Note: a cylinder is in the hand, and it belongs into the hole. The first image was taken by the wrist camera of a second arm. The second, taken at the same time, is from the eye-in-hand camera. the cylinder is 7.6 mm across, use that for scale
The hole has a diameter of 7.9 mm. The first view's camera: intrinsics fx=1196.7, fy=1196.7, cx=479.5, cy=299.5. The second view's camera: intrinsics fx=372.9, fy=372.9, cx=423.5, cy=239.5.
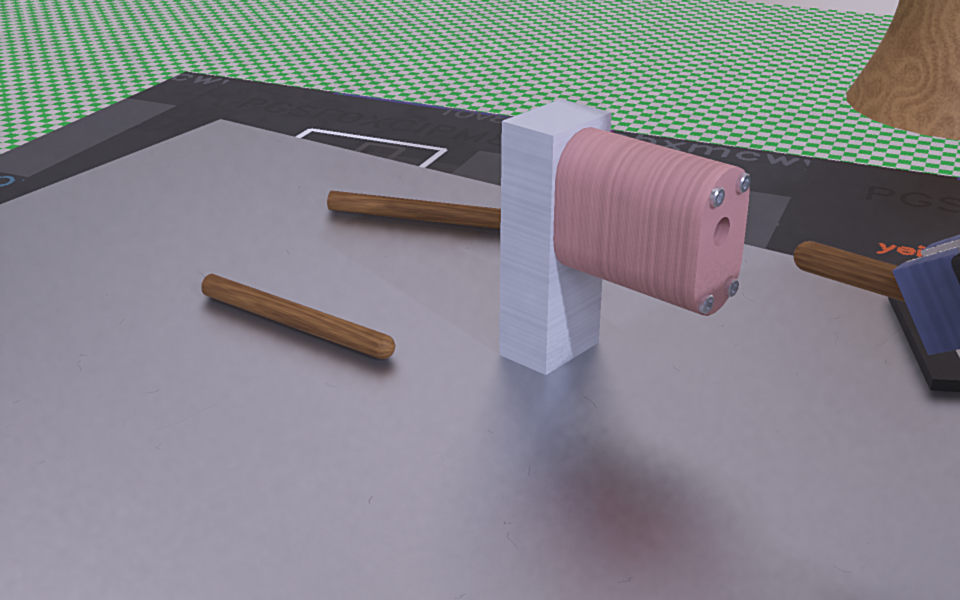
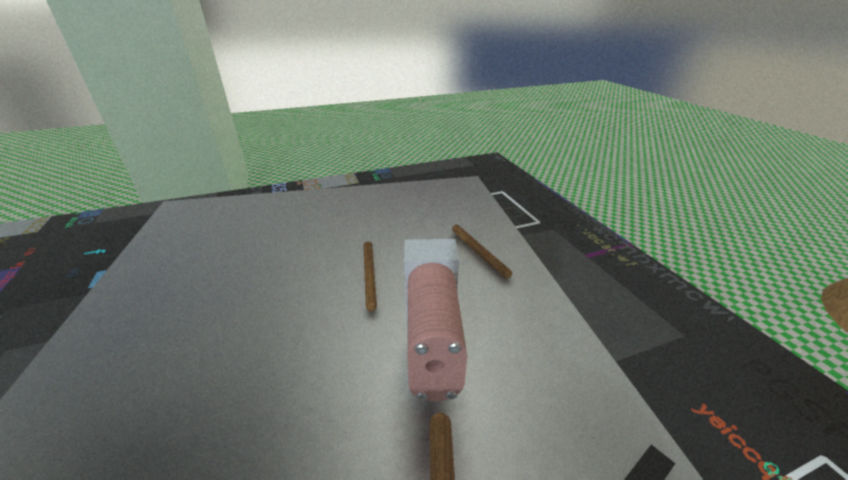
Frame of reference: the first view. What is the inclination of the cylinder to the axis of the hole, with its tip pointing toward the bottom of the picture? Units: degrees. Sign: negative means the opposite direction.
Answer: 1
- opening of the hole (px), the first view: [721, 231]
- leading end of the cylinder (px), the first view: [795, 252]
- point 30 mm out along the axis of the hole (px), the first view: [829, 265]
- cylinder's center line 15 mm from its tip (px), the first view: [851, 269]
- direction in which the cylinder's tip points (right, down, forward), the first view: [-0.73, -0.29, 0.62]
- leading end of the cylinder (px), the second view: [440, 414]
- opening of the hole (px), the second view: [435, 366]
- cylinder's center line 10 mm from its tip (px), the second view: [441, 442]
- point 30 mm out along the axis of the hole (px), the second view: [440, 441]
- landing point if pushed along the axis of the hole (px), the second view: [436, 365]
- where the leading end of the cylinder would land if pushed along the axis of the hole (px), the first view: [722, 229]
